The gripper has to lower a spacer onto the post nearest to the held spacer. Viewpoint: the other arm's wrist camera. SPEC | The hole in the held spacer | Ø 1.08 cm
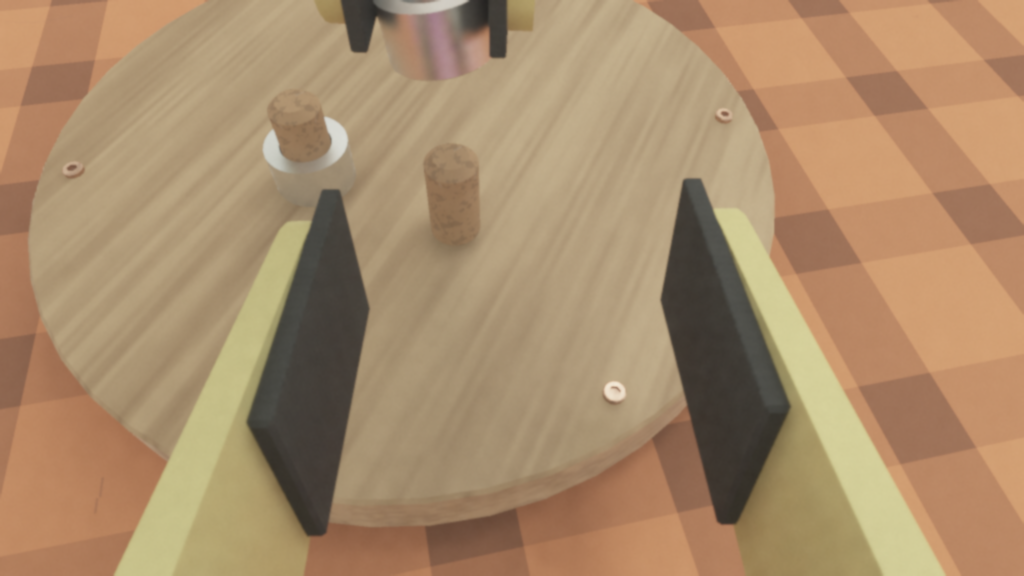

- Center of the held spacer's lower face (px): (443, 52)
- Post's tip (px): (450, 156)
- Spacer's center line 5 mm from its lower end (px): (437, 21)
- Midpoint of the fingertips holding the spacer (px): (436, 11)
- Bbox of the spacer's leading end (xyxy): [390, 26, 497, 82]
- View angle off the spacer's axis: 62.7°
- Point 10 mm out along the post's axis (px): (447, 112)
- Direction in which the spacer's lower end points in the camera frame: [0.12, 0.66, 0.74]
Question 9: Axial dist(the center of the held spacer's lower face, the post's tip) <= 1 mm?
No
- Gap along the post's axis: 20.4 mm
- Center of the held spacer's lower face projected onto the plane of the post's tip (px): (450, 148)
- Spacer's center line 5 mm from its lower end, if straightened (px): (441, 24)
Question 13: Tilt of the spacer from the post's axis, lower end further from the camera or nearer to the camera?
Nearer
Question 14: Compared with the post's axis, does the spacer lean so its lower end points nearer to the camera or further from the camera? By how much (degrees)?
9.0° nearer
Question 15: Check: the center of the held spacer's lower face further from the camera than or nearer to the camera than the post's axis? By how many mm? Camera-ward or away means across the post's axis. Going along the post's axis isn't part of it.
1.8 mm further
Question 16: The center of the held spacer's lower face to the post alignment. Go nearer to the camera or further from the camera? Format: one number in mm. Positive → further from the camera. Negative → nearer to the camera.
-1.8
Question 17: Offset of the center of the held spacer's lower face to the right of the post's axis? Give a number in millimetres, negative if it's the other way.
0.1
